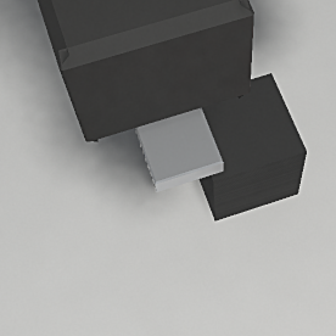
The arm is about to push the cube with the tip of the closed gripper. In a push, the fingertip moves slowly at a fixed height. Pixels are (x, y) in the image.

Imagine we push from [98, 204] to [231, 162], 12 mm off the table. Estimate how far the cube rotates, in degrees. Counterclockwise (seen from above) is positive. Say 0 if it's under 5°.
0

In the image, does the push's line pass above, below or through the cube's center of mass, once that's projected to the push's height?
Through it

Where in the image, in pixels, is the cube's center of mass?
[242, 149]

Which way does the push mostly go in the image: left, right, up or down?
right
